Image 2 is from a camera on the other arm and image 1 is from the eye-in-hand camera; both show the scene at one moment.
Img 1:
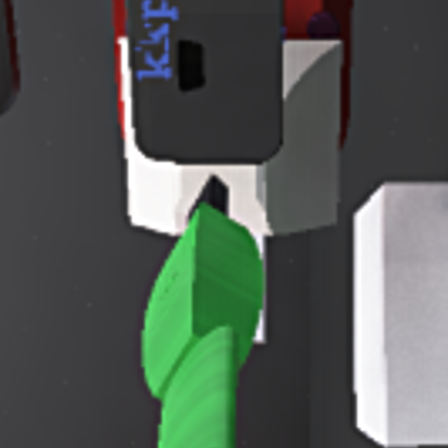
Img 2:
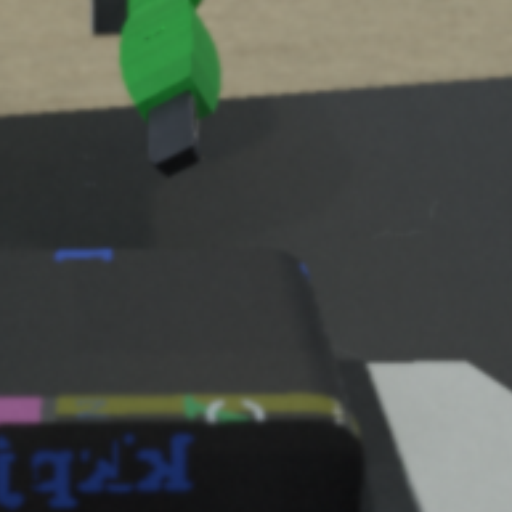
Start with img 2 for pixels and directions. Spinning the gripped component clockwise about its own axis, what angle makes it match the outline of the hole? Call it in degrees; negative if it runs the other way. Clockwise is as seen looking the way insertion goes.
-30.9
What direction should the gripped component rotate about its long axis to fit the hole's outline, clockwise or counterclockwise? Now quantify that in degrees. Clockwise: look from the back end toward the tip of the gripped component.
Counterclockwise, 30.9 degrees
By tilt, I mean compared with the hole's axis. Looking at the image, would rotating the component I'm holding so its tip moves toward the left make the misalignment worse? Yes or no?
Yes
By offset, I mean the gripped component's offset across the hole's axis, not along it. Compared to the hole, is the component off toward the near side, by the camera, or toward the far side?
Toward the far side, 3.7 mm.
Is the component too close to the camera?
No.
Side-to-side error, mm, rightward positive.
4.2 mm
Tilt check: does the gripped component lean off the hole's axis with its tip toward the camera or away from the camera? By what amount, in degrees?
Toward, 1.1 degrees
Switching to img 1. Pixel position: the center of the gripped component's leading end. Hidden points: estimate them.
(209, 196)
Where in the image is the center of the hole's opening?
(190, 66)
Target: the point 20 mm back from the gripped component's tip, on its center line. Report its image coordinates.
(204, 285)
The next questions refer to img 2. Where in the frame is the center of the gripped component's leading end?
(178, 162)
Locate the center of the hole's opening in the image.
(146, 335)
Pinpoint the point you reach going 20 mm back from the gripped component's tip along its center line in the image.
(170, 72)
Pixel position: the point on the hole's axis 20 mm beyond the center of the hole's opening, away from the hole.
(132, 181)
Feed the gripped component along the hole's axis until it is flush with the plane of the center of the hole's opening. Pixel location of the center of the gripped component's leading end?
(213, 373)
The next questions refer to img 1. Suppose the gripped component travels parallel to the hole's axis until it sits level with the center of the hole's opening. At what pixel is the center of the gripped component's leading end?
(219, 108)
